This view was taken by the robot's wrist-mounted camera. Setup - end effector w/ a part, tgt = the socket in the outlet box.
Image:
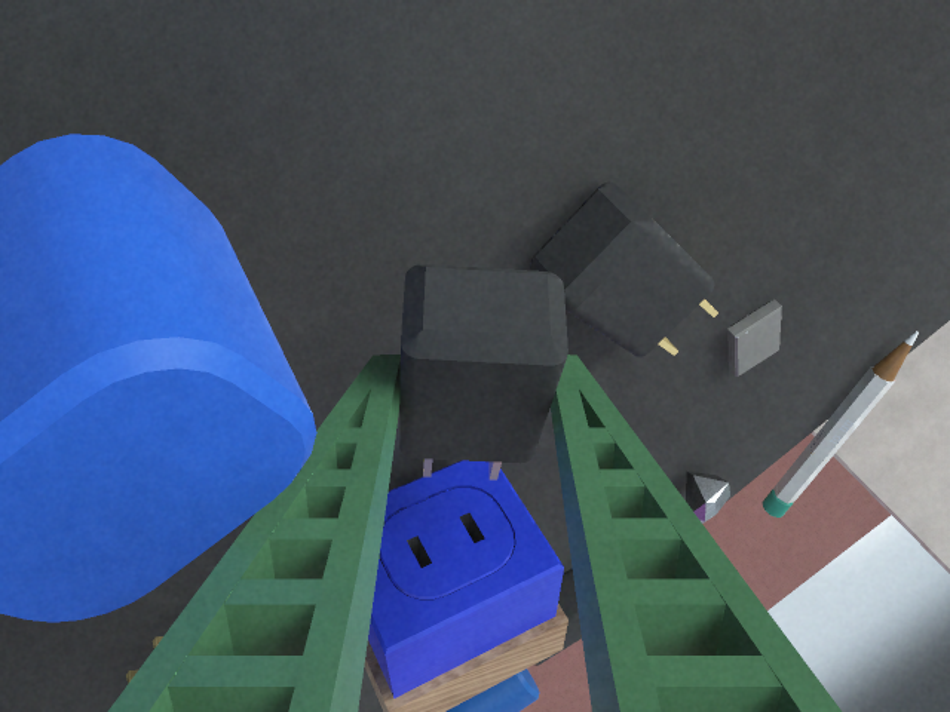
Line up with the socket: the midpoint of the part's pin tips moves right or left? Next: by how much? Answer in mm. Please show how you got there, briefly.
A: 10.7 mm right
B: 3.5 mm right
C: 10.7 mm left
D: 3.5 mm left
Leading end at [460, 464], socket at [445, 539]
Gap along the axis ≈ 27.0 mm
Pushed straight in, it lands at [462, 534]
Its miss has a component of 16.2 px right
Scale that way ≈ 4.6 px/mm
Offset = 16.2 / 4.6 = 3.5 mm
Answer: D
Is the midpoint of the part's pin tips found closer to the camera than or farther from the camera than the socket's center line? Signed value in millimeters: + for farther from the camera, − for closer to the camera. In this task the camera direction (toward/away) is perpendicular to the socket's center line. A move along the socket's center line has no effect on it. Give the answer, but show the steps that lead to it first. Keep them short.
Leading end at [460, 464], socket at [445, 539]
Gap along the axis ≈ 27.0 mm
Pushed straight in, it lands at [462, 534]
Its miss has a component of 4.0 px farther from the camera
Scale that way ≈ 4.09 px/mm
Offset = 4.0 / 4.09 = 1.0 mm
Answer: 1.0
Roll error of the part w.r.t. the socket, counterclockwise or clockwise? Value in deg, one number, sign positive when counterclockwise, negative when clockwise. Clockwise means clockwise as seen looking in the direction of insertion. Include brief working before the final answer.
Across its leading end, its midline runs from [423, 462] to [496, 465]
Matched to the socket, that would run from [427, 478] to [492, 450]
So it's rolled about 27° clockwise
Answer: -27
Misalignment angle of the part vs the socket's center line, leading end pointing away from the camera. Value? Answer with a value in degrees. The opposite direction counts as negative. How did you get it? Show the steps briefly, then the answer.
If it were straight, the part would be seen about 35° from end-on
It's seen about 26° from end-on
Its rear end leans 35 - 26 = 9° closer to the camera, so its leading end points farther from the camera
Answer: 9
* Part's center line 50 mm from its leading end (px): [485, 312]
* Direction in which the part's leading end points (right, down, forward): [-0.09, 0.54, 0.84]
